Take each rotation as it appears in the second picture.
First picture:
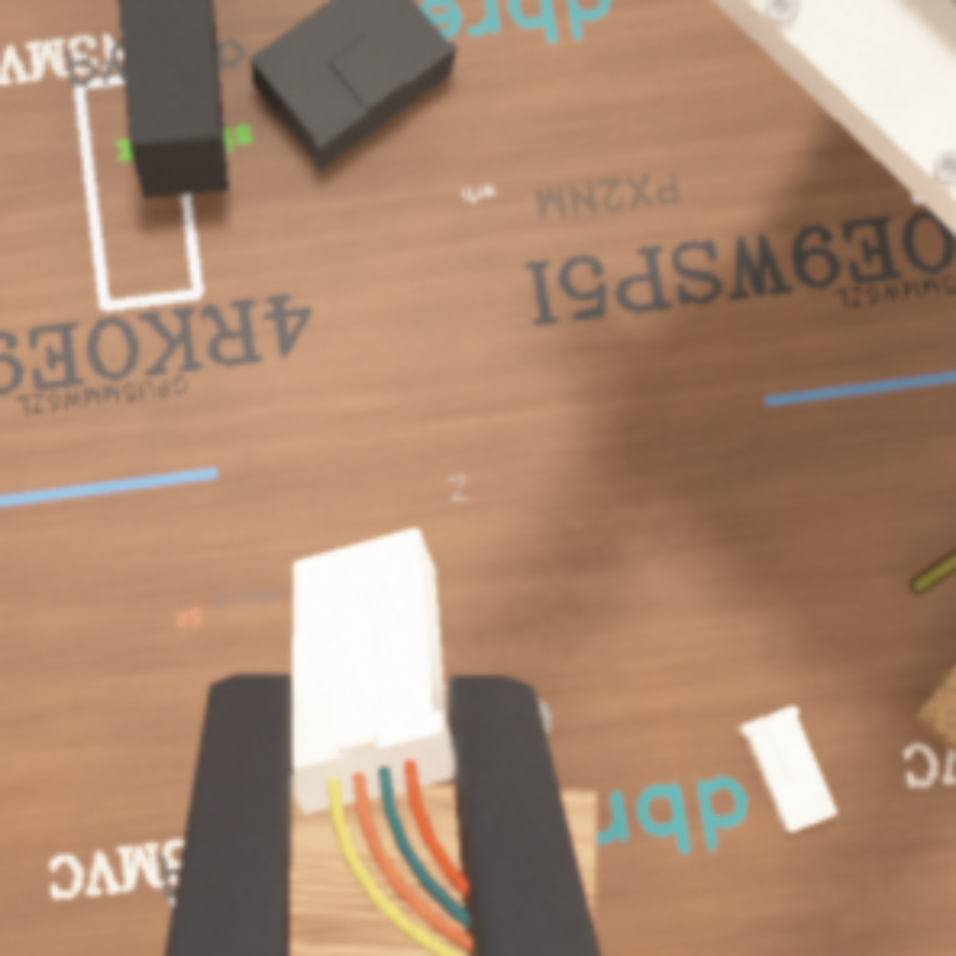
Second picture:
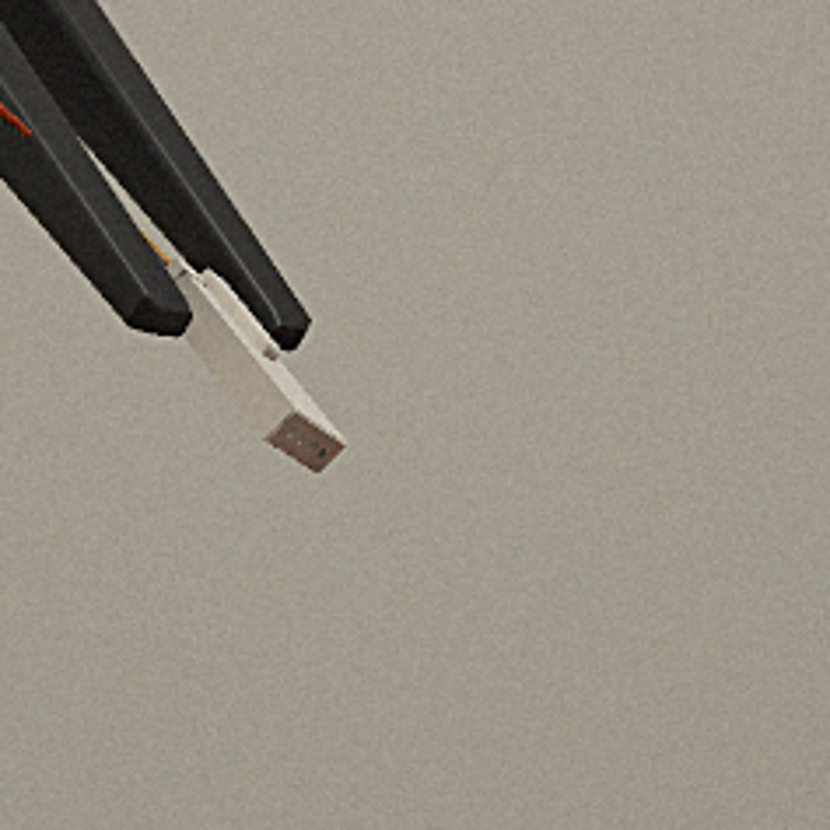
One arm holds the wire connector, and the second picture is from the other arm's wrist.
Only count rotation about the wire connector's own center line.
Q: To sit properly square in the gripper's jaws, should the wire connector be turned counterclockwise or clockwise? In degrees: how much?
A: counterclockwise, 20.3°

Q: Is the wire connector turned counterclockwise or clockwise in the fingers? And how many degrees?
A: clockwise, 20.3°
